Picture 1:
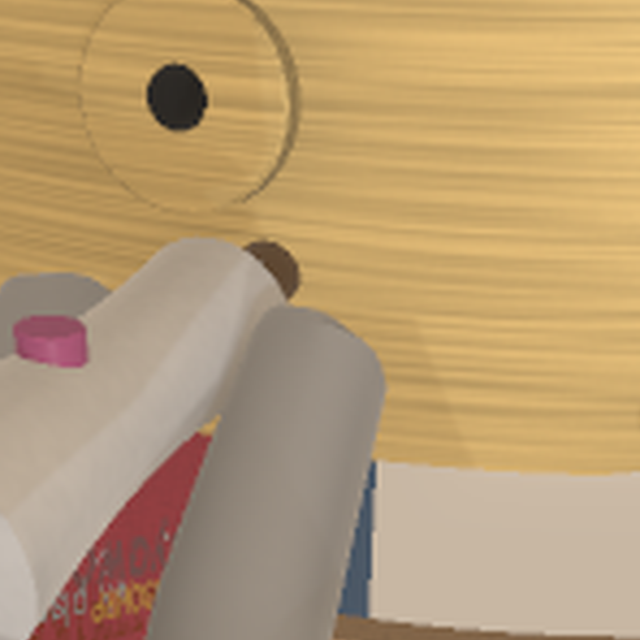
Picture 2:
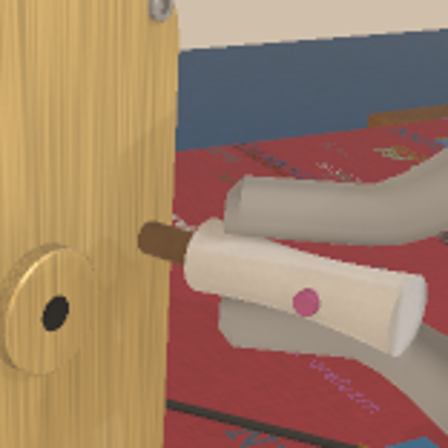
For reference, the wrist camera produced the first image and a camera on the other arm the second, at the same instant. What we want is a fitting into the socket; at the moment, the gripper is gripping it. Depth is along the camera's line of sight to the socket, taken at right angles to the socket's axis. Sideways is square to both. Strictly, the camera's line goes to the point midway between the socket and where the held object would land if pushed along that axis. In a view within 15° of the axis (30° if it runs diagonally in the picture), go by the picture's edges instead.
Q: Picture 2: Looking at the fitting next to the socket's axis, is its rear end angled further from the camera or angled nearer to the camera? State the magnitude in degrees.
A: further, 0.4°

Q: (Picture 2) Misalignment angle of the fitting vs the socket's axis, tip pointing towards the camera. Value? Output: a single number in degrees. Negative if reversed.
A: 0.4
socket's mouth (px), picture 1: (176, 98)
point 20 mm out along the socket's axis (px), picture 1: (37, 123)

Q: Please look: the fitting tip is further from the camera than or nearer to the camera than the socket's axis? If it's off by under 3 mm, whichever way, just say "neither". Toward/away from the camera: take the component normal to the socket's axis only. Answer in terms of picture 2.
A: further

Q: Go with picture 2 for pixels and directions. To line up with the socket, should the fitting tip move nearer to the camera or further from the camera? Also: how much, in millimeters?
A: nearer, 4 mm
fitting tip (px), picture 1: (268, 272)
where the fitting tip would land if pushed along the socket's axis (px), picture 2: (107, 223)
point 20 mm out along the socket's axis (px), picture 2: (166, 358)
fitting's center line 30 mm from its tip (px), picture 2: (337, 294)

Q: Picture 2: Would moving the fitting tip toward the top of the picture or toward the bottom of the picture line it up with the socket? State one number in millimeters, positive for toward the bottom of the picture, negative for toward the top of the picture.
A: 15

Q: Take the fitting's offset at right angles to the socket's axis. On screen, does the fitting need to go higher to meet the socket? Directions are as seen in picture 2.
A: No
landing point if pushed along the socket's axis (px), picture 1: (302, 247)
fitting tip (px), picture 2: (147, 236)

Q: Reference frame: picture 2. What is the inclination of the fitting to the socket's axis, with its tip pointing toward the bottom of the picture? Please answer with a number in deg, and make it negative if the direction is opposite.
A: 1.0
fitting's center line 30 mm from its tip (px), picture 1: (43, 447)
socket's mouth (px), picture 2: (55, 313)

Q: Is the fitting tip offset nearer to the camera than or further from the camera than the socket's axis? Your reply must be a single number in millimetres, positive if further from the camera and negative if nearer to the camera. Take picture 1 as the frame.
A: -5

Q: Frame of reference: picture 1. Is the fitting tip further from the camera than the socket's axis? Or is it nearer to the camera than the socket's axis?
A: nearer
